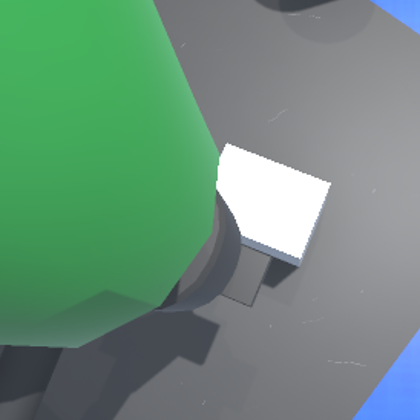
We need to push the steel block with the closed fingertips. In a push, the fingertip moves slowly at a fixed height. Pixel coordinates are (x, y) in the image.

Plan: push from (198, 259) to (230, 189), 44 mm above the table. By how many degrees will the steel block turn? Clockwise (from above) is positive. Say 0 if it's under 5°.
38
